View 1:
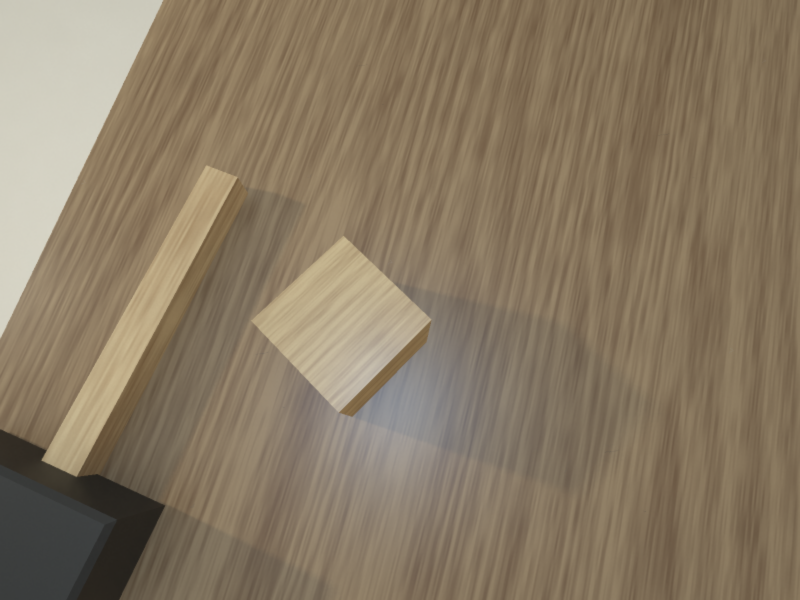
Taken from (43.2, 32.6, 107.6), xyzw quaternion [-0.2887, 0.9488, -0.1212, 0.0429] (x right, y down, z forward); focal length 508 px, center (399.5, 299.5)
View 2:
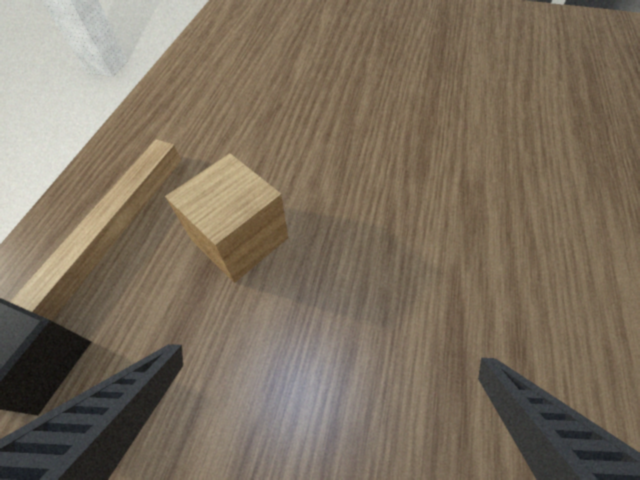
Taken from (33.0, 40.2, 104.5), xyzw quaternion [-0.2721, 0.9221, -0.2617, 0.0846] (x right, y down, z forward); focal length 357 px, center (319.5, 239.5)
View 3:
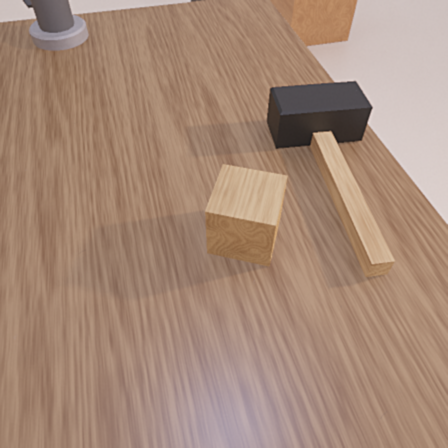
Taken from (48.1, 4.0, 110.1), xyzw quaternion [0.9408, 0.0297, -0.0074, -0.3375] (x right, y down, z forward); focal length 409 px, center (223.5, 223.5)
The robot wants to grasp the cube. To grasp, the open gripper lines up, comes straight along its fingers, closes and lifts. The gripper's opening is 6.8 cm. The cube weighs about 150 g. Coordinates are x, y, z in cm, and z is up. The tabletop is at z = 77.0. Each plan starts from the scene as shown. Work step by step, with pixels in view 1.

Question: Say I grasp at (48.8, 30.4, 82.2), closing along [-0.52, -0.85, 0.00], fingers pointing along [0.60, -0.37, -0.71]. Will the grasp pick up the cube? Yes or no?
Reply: Open fingertips: (276, 361) and (399, 307)
Their height above the table: 5.2 cm
Way in: a finger hits the cube at (416, 326).
Answer: No

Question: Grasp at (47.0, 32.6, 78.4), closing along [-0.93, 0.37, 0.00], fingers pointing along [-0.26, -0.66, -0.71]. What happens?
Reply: Open fingertips: (319, 346) and (385, 446)
Their height above the table: 1.4 cm
Way in: a finger hits the cube at (287, 352).
Answer: A finger hits the cube on the way in.
